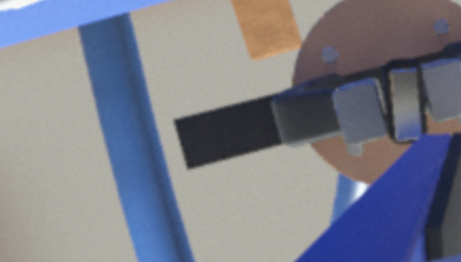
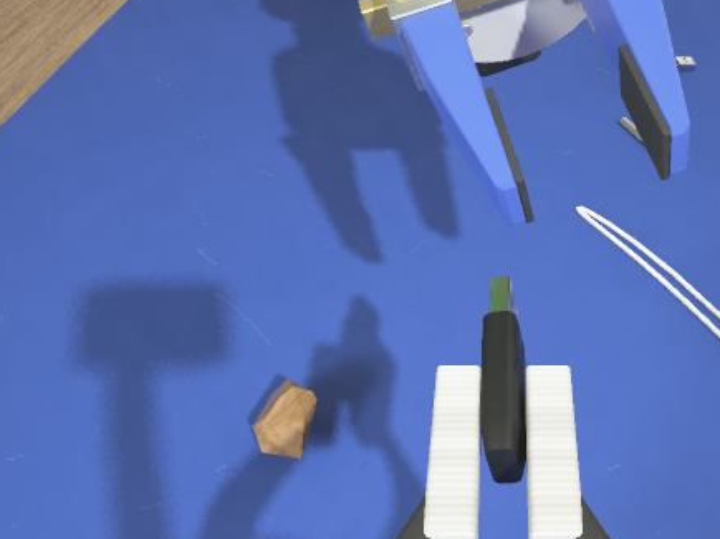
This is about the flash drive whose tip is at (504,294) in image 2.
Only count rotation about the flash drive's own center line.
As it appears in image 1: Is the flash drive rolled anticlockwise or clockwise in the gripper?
Clockwise

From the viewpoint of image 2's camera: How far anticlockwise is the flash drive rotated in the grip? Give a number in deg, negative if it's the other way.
9.7
